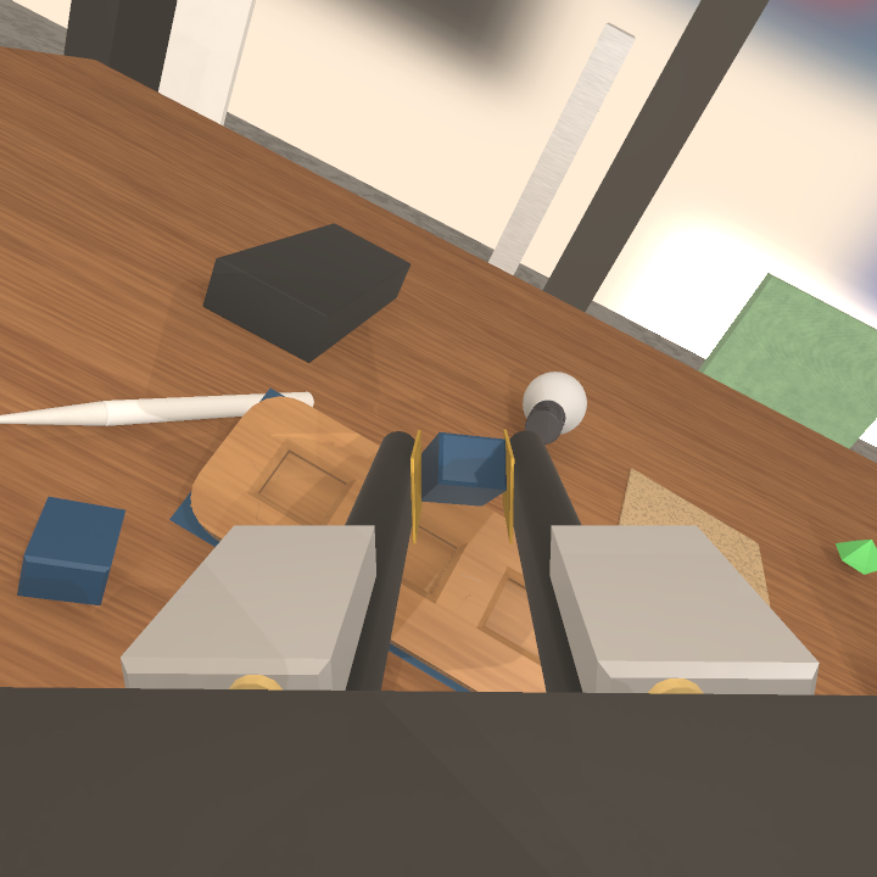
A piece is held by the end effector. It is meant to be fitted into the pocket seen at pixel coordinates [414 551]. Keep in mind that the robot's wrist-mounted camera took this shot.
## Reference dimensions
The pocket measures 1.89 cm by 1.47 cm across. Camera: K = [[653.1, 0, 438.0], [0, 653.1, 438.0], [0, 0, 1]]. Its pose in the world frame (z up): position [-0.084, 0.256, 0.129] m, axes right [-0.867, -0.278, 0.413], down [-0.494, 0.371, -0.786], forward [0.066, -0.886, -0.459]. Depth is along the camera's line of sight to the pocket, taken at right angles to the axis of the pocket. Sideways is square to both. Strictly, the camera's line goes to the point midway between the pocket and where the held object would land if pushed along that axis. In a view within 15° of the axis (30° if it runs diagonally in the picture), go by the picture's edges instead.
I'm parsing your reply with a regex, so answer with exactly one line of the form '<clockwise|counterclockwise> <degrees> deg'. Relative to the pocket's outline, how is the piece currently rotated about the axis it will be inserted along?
counterclockwise 28 deg
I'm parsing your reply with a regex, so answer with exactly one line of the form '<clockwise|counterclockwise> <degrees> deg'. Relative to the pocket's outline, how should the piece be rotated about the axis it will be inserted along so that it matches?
clockwise 28 deg
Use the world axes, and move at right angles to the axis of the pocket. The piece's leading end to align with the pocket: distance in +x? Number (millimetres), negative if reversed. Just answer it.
-1
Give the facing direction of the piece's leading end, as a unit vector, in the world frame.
[0.13, -0.64, -0.76]
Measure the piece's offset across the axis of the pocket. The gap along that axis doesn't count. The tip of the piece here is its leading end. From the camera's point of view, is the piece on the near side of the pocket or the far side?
The far side.
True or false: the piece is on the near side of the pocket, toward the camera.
False
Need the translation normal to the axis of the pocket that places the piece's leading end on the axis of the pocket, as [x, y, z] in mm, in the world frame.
[-1.0, 13.4, -11.0]
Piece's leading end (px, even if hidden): [450, 481]
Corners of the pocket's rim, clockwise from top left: [398, 510], [458, 545], [432, 593], [370, 556]
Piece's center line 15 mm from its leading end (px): [467, 466]
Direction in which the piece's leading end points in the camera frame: [-0.25, 0.29, 0.92]
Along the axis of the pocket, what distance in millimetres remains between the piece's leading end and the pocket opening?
Unclear from nearly end-on: about 5 to 24 mm. A side view would help.
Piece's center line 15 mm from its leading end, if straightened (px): [460, 461]
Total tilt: 8 degrees
